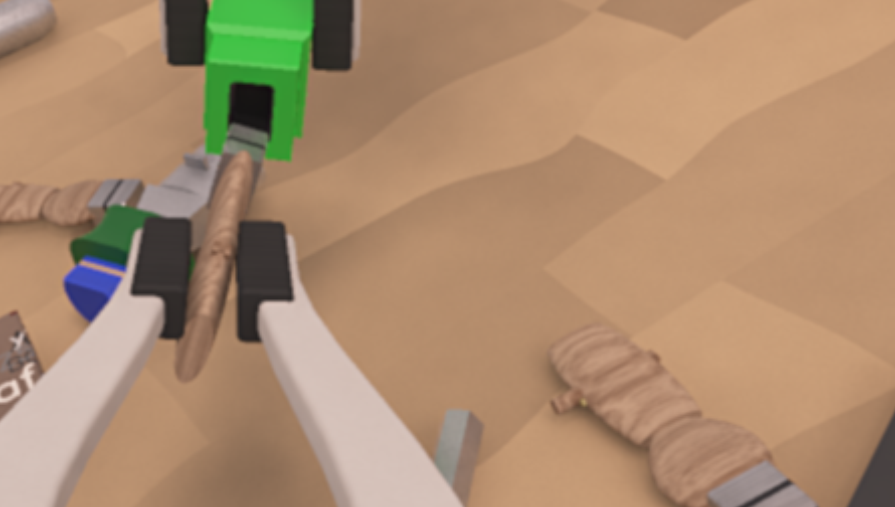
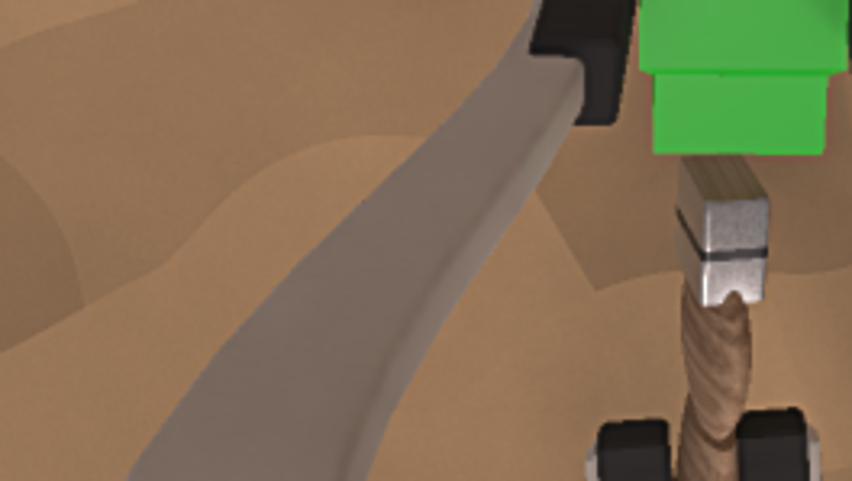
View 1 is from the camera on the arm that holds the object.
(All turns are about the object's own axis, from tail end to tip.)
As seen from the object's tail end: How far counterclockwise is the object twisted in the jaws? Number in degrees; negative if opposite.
-13
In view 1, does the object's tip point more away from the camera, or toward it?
Away
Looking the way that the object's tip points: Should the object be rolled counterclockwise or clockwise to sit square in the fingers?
Counterclockwise
